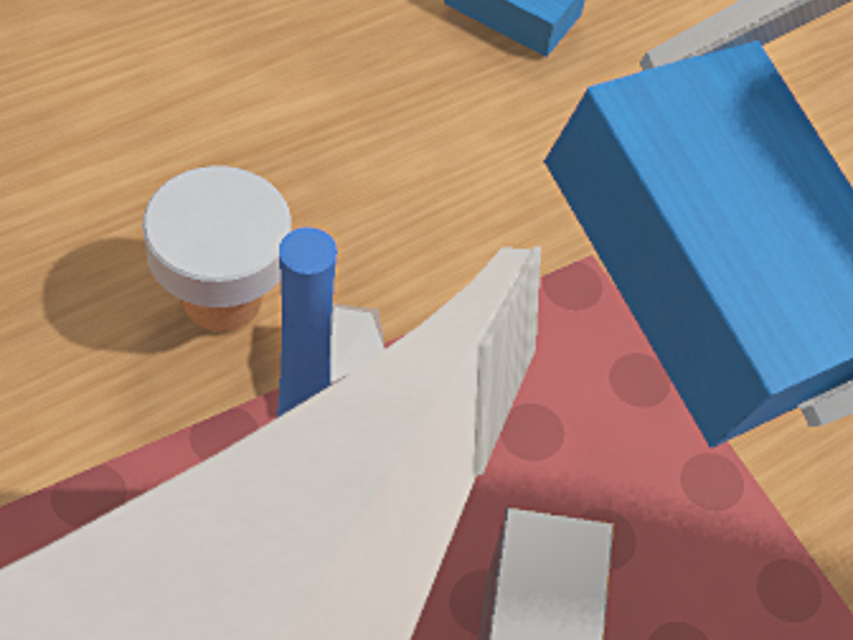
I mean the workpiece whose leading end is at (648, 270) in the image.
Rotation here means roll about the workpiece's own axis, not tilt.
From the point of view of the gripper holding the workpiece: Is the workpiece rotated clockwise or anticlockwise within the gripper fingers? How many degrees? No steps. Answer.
9.4 degrees clockwise

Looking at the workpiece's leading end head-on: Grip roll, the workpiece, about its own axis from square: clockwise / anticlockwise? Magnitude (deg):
9.4 degrees anticlockwise

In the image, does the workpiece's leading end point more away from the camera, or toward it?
toward

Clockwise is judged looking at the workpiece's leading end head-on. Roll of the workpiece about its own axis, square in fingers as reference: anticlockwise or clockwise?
anticlockwise
